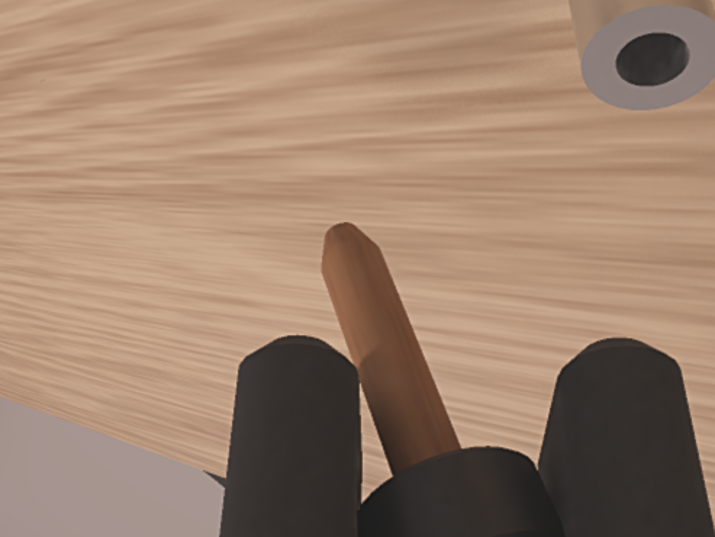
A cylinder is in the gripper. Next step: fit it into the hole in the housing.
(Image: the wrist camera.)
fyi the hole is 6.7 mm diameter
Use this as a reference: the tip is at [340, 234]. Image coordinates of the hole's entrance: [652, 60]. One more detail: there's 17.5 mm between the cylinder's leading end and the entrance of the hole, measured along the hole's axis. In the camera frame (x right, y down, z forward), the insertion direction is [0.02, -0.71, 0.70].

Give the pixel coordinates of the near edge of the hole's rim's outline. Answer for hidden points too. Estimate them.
[653, 32]
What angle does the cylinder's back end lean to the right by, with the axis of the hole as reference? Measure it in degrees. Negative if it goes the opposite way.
+18
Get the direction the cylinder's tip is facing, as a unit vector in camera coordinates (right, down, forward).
[-0.29, -0.66, 0.69]
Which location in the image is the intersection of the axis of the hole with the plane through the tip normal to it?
[690, 208]
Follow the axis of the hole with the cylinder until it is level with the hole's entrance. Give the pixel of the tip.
[347, 87]
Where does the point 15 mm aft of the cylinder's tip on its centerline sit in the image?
[398, 385]
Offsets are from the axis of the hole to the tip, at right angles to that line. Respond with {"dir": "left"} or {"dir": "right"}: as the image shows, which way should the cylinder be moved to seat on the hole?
{"dir": "right"}
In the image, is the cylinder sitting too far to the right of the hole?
No
